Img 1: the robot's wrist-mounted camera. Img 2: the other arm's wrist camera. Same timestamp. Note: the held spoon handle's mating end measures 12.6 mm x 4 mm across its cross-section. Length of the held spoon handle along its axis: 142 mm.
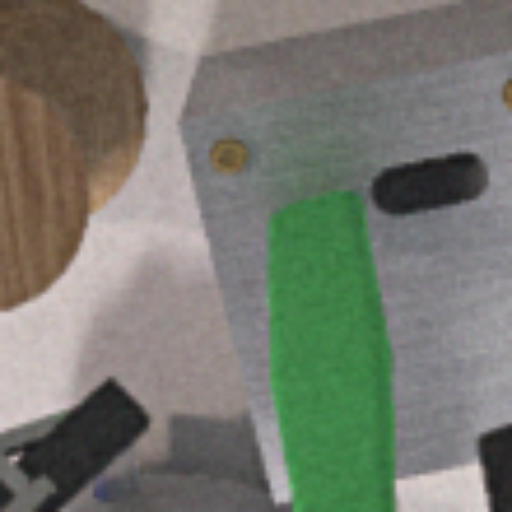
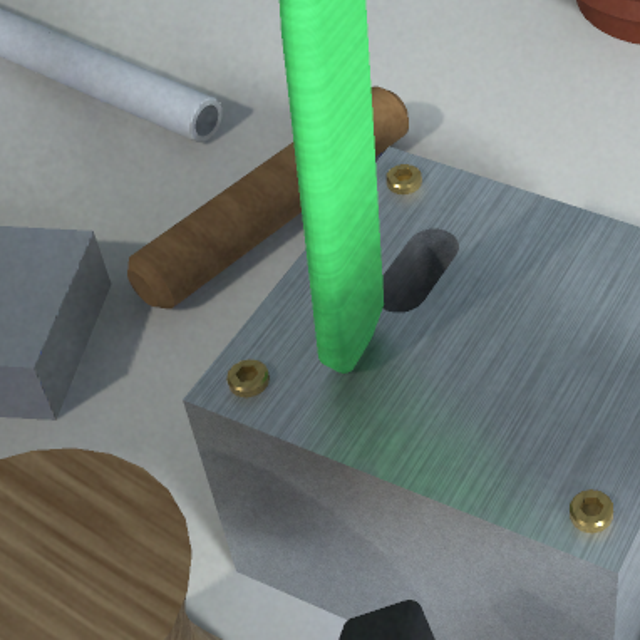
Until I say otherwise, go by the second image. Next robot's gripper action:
Swing the held spoon handle's back end 3° left, pivoting on its leading end. Roll it 5° clockwise, as seen from its back end. Move the held spoon handle 9.0 mm right and 12.1 mm to the far side. Then slide it straight in.
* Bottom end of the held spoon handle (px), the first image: x=314, y=206
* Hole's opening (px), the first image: x=430, y=184
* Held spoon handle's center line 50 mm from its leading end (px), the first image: x=331, y=369
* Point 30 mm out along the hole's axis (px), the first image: x=446, y=262
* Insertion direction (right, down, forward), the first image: [0.00, -0.24, 0.97]
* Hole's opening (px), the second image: x=416, y=269
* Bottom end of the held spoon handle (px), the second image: x=353, y=350
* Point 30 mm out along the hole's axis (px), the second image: x=397, y=87
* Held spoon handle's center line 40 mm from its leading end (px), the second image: x=331, y=90
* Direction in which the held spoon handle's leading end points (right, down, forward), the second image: [-0.06, 0.72, 0.69]
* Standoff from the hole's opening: 0.3 mm
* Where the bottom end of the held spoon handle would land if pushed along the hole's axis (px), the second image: x=353, y=351
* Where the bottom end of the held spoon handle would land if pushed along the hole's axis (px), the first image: x=314, y=205
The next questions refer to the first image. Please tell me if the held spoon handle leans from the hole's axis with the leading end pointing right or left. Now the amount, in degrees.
Left, 2°
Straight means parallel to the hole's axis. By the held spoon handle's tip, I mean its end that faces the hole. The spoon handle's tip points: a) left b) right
a
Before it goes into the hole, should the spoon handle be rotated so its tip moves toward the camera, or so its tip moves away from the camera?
It should be rotated so its tip moves away from the camera.
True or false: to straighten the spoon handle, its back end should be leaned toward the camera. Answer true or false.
true
